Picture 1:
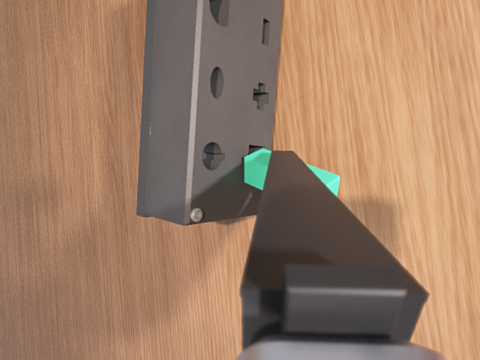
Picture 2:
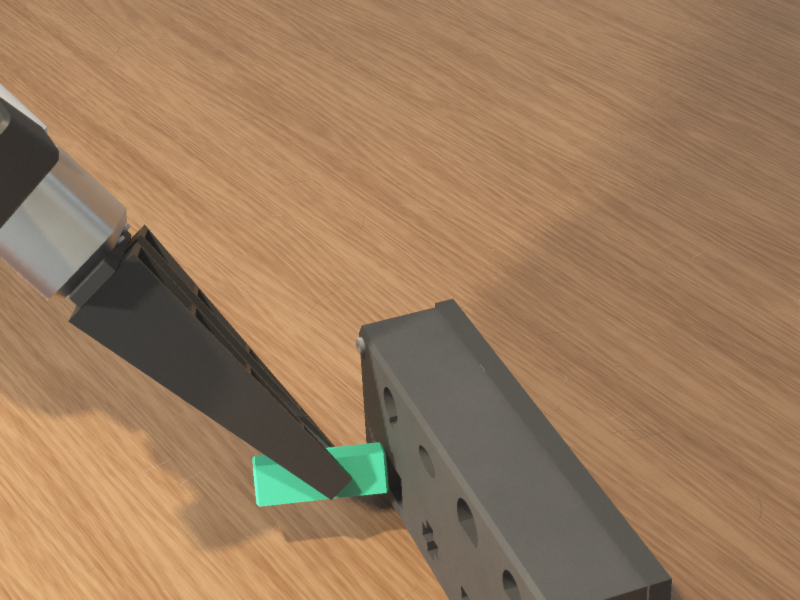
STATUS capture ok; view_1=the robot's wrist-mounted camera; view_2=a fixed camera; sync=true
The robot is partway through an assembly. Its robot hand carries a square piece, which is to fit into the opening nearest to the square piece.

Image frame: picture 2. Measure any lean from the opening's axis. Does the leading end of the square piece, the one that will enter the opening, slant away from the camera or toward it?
toward
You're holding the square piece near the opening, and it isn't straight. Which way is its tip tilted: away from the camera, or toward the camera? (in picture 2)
toward
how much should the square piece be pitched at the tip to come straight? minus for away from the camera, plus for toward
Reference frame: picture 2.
-10.3°
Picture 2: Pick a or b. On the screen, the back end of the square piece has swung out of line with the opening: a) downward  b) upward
b
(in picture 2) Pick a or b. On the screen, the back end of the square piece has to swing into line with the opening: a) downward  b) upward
a
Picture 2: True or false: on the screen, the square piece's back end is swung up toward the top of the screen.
True
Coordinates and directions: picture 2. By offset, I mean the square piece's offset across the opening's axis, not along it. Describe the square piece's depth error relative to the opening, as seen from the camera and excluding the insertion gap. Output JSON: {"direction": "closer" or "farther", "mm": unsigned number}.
{"direction": "closer", "mm": 1.7}
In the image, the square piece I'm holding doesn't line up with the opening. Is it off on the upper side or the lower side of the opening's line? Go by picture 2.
upper
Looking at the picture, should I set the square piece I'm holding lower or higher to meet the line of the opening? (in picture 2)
lower
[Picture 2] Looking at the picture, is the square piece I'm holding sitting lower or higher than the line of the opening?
higher
